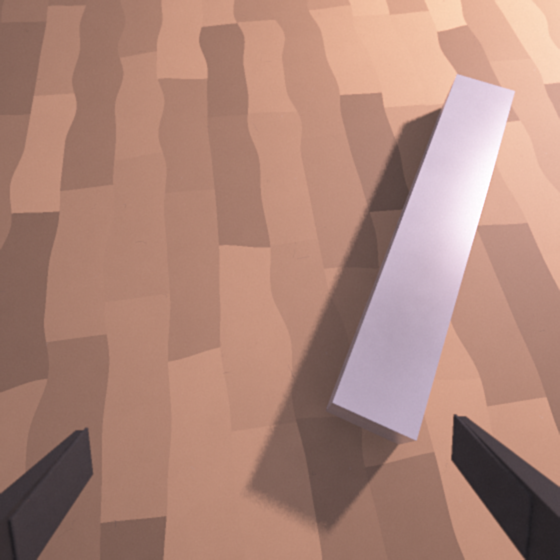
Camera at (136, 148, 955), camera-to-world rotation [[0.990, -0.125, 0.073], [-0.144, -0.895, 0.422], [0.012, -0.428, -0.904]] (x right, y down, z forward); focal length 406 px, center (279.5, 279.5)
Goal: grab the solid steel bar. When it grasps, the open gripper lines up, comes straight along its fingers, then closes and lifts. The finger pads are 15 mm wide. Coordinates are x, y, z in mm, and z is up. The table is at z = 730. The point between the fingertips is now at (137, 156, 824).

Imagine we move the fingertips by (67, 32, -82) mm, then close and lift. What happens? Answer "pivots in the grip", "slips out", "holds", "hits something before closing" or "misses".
pivots in the grip
